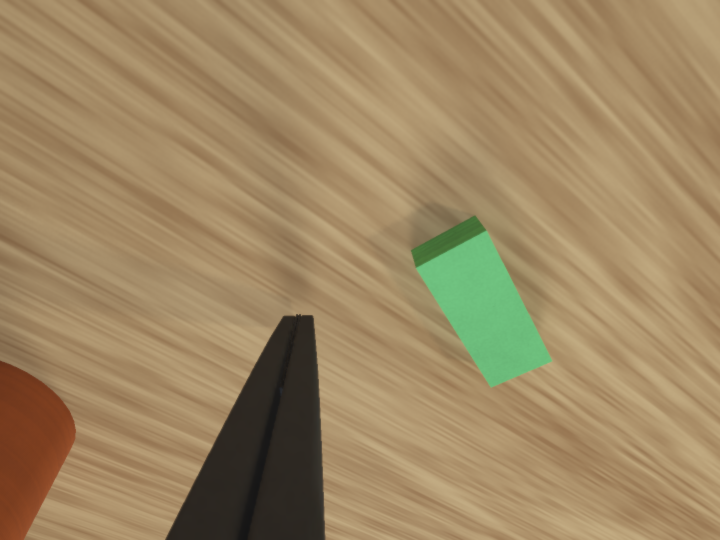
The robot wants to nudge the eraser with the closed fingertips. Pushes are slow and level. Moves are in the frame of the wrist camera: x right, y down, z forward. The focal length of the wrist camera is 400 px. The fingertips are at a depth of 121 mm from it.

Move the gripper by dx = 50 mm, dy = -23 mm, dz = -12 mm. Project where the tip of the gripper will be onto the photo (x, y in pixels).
[478, 251]

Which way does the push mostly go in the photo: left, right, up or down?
right

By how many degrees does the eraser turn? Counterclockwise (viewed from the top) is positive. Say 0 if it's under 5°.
-37
